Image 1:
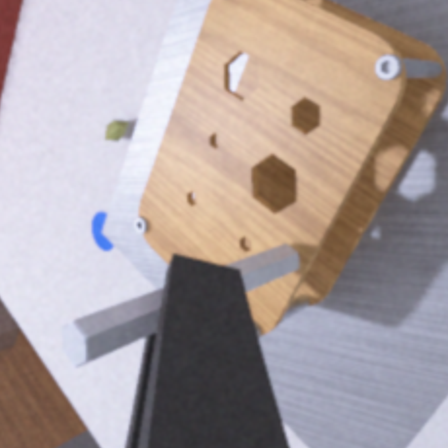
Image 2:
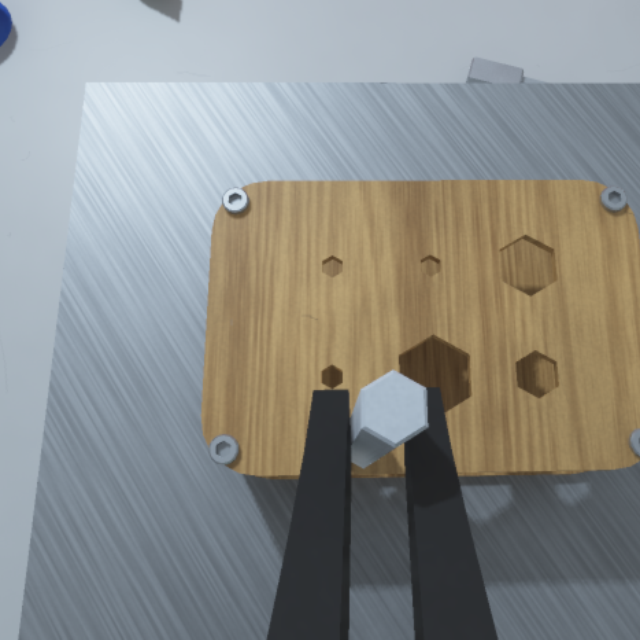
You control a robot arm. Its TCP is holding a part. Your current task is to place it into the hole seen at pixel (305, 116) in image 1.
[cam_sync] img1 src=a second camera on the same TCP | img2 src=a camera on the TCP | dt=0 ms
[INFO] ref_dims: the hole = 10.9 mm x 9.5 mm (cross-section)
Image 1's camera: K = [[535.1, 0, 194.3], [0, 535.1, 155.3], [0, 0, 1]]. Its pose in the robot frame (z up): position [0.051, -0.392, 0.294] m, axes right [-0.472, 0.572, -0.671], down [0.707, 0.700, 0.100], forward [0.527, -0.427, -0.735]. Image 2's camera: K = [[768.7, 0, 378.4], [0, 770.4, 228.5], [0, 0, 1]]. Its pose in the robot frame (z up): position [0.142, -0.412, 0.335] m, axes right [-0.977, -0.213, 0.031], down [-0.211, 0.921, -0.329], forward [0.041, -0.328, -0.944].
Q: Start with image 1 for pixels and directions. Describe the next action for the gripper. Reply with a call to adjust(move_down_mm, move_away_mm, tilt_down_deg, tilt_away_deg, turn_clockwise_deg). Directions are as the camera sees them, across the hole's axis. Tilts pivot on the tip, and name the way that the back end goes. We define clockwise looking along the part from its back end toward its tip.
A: adjust(-38.1, -18.6, 1, 2, 0)
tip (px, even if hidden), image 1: (287, 258)
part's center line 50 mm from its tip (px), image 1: (170, 305)
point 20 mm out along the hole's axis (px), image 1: (264, 119)
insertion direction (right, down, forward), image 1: [0.67, -0.10, 0.73]
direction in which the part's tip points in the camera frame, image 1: [0.66, -0.07, 0.75]
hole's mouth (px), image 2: (537, 374)
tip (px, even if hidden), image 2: (362, 445)
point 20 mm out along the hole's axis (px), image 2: (559, 359)
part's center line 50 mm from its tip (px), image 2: (379, 426)
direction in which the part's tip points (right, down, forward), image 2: [-0.07, 0.33, 0.94]
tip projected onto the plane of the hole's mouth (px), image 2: (362, 446)
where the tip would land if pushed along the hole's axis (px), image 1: (289, 257)
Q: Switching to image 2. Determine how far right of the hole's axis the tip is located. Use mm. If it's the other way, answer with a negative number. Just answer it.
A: -39.3
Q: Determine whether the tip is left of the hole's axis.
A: yes
